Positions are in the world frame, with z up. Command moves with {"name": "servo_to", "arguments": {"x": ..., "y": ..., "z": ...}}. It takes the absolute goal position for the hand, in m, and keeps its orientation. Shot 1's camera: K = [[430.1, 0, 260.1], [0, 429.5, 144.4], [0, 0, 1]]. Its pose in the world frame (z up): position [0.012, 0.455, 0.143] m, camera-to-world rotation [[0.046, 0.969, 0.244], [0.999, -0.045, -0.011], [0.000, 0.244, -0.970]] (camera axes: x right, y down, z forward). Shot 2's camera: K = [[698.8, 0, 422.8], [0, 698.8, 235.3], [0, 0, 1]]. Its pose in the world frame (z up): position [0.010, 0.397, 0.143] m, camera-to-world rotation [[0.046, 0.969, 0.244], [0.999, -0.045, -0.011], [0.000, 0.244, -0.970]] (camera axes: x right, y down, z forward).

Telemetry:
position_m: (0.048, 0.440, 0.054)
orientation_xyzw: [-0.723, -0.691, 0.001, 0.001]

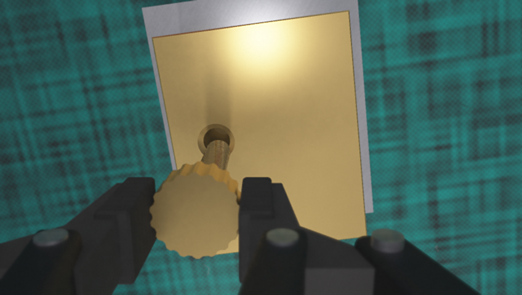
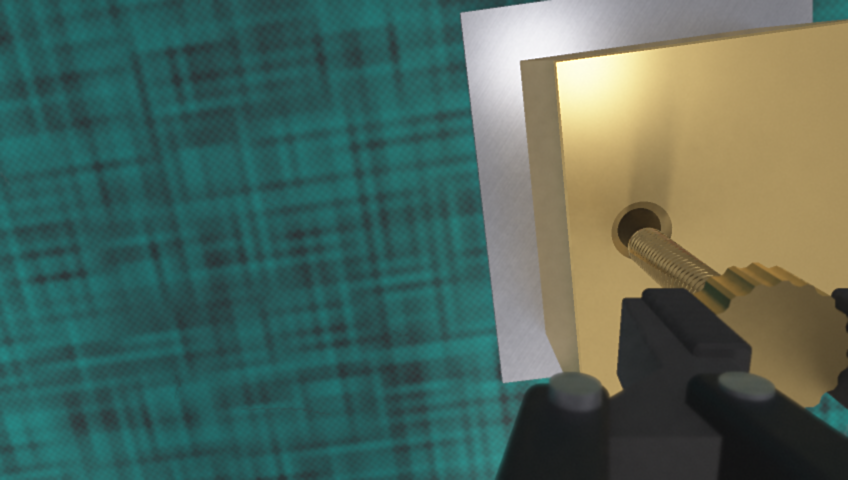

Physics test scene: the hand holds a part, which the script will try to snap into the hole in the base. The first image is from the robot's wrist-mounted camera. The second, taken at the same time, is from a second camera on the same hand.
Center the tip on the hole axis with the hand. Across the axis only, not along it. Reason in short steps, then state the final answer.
Now at (0.048, 0.440, 0.054)
Move by (-0.003, -0.001, 0.000)
x: 0.048 - 0.003 = 0.045
y: 0.440 - 0.001 = 0.439
z: 0.054 + 0.000 = 0.054
=> {"name": "servo_to", "arguments": {"x": 0.045, "y": 0.439, "z": 0.054}}
